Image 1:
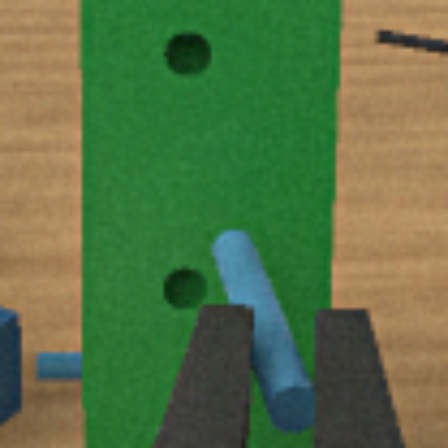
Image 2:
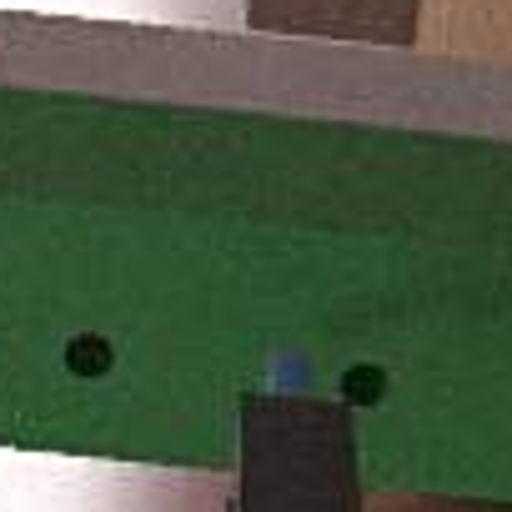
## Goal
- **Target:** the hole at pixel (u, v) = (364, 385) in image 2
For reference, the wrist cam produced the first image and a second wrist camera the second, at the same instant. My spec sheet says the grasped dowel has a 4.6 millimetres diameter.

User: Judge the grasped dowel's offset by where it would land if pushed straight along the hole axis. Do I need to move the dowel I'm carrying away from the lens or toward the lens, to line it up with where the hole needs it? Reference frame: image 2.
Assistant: I need to move it away from the lens.
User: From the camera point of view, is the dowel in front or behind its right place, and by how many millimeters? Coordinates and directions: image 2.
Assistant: In front, 6.9 mm
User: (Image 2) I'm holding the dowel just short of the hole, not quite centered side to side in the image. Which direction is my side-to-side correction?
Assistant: Rightward.
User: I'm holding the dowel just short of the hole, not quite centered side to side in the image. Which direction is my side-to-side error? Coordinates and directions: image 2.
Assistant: Leftward.
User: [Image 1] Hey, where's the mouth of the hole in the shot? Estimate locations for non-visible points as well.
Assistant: [185, 289]
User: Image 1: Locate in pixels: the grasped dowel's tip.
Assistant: [233, 249]
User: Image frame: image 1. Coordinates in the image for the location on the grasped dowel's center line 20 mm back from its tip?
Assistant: [264, 330]
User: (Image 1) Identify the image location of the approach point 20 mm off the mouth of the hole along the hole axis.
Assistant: [181, 381]
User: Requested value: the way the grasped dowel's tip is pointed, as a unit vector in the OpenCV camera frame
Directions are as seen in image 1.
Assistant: [-0.18, -0.20, 0.96]
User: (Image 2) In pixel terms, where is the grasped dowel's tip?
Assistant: [290, 367]
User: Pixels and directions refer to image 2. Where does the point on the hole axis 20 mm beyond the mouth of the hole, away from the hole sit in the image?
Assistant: [376, 501]
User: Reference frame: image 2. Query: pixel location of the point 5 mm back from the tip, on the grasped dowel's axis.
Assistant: [290, 388]
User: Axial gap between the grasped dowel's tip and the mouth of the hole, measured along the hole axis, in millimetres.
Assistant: 7.0 mm
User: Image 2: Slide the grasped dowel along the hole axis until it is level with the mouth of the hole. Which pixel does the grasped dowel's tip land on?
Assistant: [289, 330]
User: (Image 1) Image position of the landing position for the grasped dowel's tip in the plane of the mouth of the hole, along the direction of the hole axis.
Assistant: [232, 221]
